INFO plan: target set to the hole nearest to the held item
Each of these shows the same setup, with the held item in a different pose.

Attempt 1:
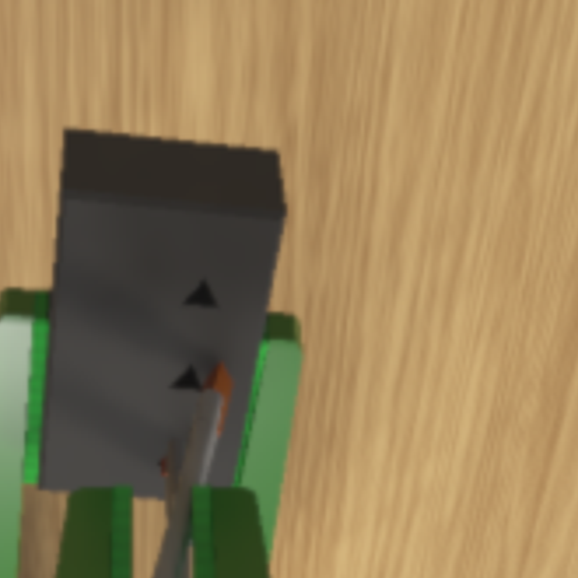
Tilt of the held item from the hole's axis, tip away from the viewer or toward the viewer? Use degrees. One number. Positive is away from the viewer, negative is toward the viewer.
3

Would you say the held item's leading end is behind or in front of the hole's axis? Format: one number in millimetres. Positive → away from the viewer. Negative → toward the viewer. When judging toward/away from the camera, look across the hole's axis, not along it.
-1.4
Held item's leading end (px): (220, 373)

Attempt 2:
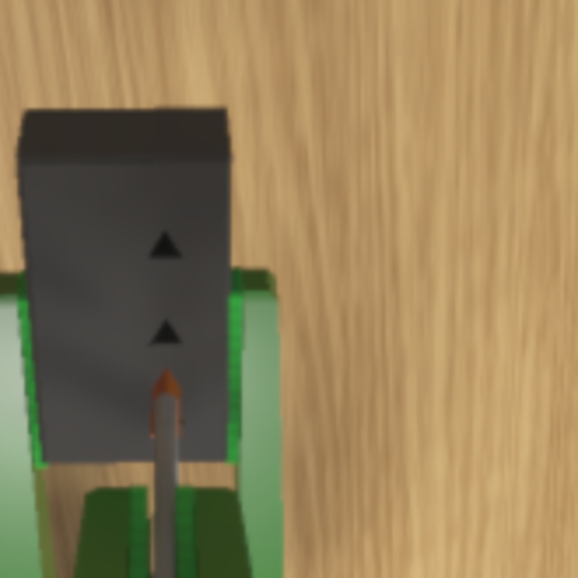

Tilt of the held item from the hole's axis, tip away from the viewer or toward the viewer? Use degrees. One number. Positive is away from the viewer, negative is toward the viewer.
0

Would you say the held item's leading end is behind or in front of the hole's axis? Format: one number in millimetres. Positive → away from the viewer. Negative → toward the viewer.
0.2
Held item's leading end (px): (166, 380)

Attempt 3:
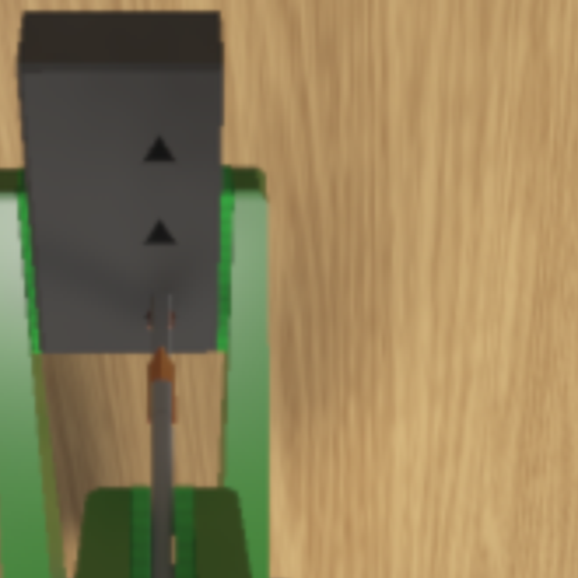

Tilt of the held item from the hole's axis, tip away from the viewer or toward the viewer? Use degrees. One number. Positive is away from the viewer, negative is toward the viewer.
0

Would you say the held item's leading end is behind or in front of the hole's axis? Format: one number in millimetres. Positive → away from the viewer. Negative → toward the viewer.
0.0
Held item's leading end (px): (160, 358)

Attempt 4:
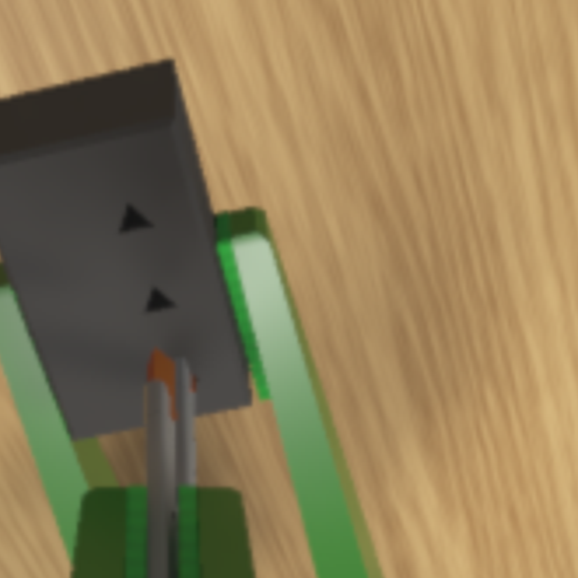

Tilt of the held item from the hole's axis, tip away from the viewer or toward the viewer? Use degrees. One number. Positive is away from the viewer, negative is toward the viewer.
0

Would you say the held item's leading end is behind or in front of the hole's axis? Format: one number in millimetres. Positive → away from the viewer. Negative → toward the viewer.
-0.1
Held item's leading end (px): (158, 358)

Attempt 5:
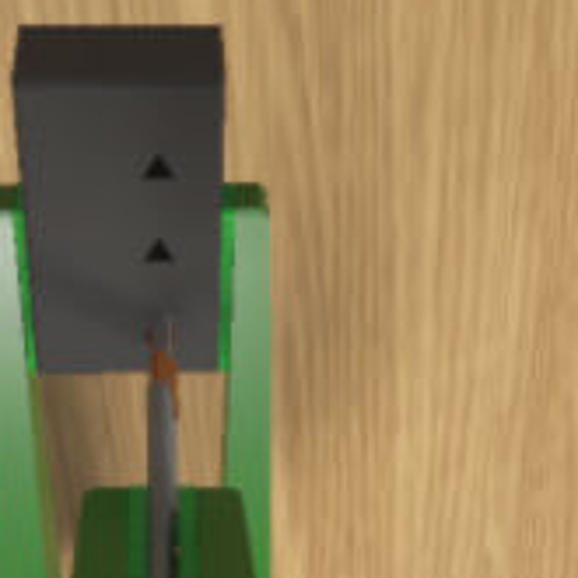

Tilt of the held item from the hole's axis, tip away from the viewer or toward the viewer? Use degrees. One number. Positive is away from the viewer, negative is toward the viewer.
0

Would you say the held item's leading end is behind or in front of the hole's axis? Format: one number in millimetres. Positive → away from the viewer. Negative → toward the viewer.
1.2
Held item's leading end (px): (160, 358)
